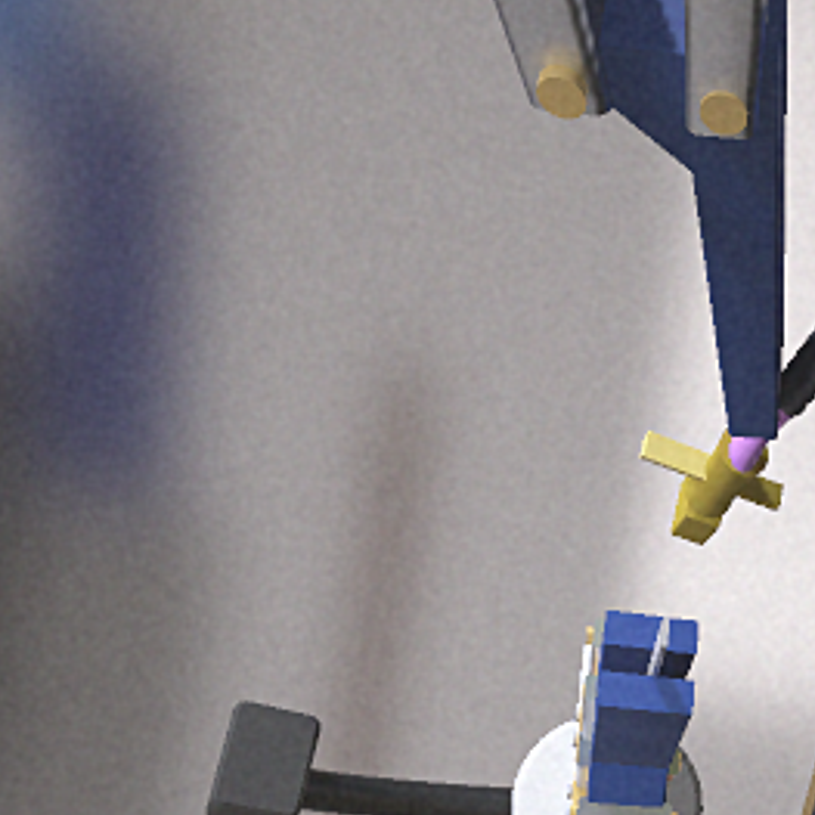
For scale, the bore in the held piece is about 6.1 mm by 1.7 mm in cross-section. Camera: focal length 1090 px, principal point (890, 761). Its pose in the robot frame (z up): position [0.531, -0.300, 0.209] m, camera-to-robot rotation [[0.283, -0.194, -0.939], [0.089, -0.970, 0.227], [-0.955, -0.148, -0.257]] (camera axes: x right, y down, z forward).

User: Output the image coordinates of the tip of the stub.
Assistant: (665, 631)

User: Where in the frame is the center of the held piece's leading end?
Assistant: (692, 514)

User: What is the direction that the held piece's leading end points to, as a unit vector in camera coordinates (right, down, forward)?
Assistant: [-0.47, 0.19, 0.86]

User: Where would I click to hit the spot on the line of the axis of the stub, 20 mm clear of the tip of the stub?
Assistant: (676, 595)

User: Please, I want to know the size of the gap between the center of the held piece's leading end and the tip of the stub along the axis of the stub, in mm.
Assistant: 1 mm

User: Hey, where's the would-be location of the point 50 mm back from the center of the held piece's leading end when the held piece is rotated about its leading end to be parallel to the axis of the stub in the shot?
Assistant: (731, 375)

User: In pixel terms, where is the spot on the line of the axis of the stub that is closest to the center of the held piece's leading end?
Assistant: (665, 629)

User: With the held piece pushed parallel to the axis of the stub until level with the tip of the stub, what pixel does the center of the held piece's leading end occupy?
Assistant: (691, 517)

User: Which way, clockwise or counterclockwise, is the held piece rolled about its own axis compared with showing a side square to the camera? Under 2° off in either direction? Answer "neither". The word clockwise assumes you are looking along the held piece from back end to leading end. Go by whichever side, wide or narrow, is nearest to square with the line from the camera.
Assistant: Counterclockwise

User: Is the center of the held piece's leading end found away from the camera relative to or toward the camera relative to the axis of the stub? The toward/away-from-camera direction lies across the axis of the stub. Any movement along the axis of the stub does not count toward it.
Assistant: Away

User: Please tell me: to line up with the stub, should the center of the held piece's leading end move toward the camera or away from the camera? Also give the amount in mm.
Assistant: Toward, 23 mm

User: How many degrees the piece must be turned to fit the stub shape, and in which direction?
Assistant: 7° counterclockwise

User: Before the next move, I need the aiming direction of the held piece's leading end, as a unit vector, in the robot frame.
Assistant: [-0.98, -0.04, 0.20]

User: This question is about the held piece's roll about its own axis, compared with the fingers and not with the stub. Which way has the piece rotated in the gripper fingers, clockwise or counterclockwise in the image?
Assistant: Clockwise

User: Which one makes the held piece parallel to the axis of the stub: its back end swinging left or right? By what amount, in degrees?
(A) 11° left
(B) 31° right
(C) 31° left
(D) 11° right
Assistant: A

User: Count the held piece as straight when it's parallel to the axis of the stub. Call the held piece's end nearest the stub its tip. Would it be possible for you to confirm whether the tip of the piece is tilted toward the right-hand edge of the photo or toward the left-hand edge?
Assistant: It is tilted toward the left-hand edge.

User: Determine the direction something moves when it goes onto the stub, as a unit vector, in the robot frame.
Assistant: [-1.00, 0.00, 0.00]

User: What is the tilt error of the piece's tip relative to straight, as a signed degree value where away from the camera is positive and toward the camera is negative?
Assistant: -4°

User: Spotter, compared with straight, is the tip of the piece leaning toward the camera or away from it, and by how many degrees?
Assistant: Toward the camera, 4°

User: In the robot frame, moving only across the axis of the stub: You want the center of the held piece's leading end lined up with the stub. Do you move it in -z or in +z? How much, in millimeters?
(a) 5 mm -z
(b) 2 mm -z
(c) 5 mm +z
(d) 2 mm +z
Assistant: d
